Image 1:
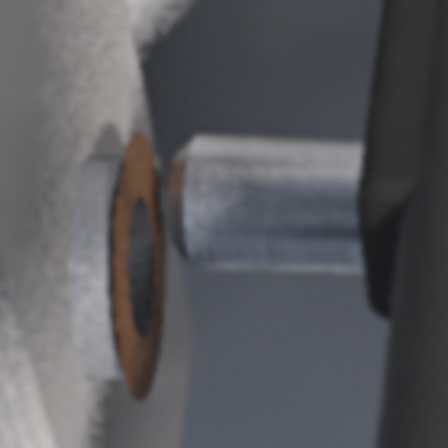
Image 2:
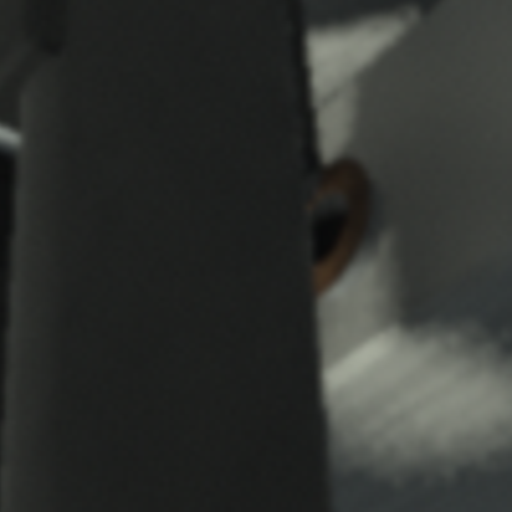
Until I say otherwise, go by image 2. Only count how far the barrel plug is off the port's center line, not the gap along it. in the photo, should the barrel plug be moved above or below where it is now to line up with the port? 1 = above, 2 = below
2
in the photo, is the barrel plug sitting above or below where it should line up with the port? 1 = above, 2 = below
1
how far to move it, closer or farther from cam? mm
closer, 2.6 mm
